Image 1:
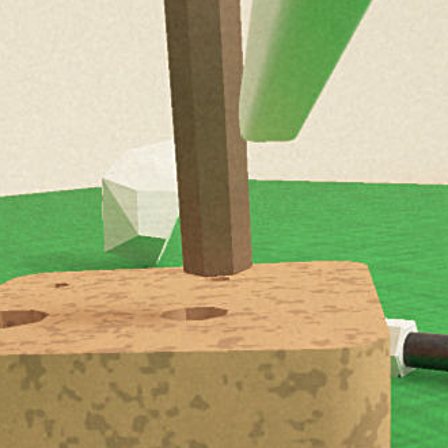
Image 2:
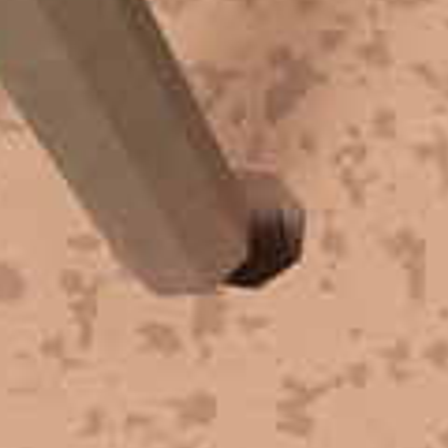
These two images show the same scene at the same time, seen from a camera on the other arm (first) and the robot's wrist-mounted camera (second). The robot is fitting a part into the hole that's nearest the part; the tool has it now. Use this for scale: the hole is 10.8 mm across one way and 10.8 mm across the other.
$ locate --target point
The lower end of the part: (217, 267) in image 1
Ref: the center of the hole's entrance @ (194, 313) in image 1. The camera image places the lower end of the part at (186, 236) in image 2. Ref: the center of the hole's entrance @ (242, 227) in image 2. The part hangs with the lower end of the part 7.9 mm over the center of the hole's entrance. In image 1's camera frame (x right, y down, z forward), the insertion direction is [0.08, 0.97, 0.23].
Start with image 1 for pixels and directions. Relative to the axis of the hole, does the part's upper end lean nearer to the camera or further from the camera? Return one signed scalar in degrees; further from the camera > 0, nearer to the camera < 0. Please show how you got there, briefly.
If it were straight, the part would be seen about 81° from end-on
It's seen about 74° from end-on
Its upper end leans 81 - 74 = 7° nearer to the camera, so its bottom points further from the camera
Answer: -7
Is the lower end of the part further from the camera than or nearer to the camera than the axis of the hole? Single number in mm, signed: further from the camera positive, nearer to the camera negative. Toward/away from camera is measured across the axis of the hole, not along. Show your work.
Image 1: bottom at (217, 267), hole at (194, 313)
Image 2: bottom at (186, 236), hole at (242, 227)
Let g be the gap along the axis, d the offset away from image 1's camera, and s the offset to the right in image 1
s ≈ 4.0 mm
In image 1 it looks 7.0 mm out along the axis: 0.98 g + 0.2 d = 7.0
In image 2 it looks -4.6 mm across the axis (right is positive): 0.98 d - 0.2 s = -4.6
Solving: g = 7.9 mm, d = -3.9 mm
Answer: -3.9
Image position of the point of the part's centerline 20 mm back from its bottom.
(209, 138)
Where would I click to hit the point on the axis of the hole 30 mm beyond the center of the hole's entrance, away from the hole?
(184, 125)
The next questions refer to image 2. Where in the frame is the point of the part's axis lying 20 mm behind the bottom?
(126, 134)
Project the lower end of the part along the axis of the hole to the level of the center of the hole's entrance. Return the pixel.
(194, 270)
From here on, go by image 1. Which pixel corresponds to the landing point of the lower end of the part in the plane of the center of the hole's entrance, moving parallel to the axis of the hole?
(219, 317)
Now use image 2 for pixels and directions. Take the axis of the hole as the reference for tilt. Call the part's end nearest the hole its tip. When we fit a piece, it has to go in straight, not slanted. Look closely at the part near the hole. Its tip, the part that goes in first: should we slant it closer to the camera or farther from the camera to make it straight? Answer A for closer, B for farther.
B
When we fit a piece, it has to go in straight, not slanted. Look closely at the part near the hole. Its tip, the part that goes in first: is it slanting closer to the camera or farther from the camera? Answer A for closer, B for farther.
A
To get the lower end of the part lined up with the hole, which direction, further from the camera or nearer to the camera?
Further
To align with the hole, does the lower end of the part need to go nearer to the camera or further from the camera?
Further
